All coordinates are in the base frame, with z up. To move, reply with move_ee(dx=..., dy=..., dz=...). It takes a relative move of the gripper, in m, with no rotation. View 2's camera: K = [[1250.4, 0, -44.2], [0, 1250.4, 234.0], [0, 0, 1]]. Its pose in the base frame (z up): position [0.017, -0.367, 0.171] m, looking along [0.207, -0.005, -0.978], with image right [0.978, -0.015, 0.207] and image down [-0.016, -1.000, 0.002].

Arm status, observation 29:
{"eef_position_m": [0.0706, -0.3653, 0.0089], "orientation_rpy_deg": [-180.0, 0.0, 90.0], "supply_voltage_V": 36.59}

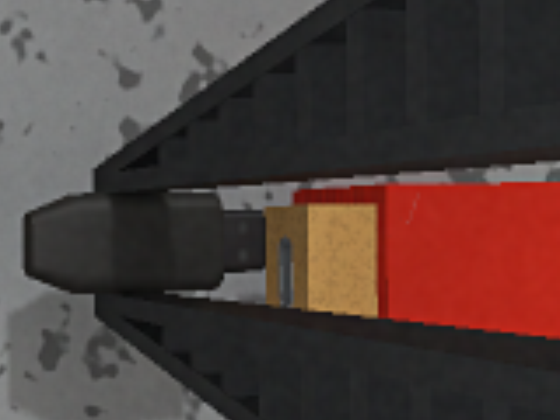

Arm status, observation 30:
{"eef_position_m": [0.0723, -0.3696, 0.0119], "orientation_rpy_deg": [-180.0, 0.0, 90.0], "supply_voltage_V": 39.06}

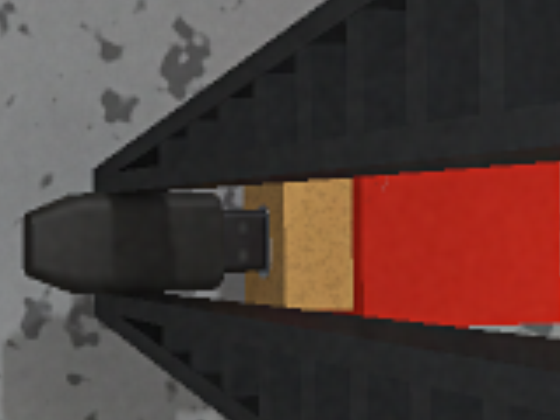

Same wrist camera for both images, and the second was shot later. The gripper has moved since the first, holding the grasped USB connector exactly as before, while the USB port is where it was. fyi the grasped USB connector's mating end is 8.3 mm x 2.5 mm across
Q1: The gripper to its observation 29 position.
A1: move_ee(dx=-0.0017, dy=0.0043, dz=-0.0030)

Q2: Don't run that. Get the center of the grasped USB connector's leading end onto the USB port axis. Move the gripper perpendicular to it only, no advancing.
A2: move_ee(dx=0.0000, dy=-0.0001, dz=0.0001)

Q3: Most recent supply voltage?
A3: 39.06 V
